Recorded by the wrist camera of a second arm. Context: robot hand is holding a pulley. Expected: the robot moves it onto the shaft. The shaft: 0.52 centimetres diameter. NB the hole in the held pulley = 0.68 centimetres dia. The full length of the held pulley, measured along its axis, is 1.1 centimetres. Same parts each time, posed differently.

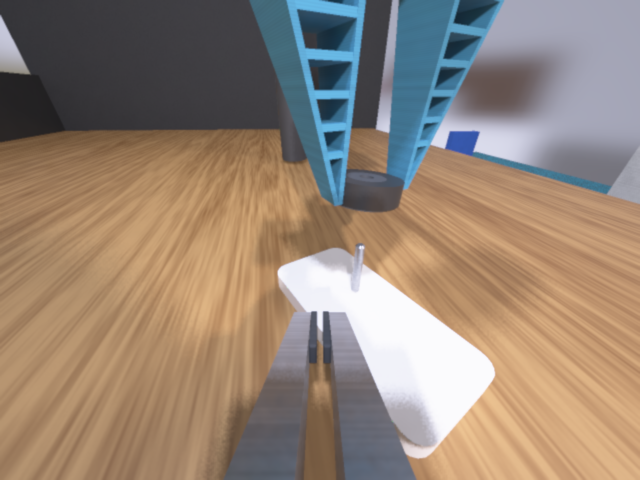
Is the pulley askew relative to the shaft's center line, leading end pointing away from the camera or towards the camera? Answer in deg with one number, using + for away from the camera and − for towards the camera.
-4
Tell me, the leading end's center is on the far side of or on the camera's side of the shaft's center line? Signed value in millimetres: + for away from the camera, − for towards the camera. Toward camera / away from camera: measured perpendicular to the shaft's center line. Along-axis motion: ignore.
1.3
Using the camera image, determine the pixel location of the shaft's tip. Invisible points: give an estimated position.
(360, 244)
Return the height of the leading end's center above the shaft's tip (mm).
24.7

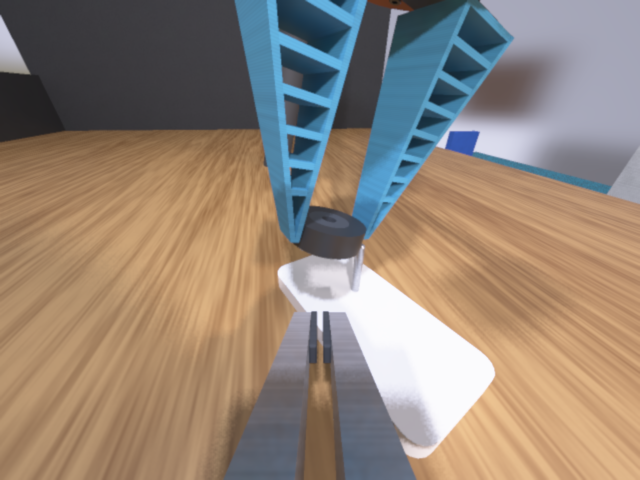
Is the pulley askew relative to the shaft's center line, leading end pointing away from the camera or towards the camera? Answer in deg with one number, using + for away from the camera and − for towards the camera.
-8
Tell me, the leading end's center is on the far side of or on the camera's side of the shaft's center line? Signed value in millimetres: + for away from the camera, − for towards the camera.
-14.2
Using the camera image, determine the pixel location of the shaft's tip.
(360, 244)
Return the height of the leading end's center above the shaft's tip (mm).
9.1
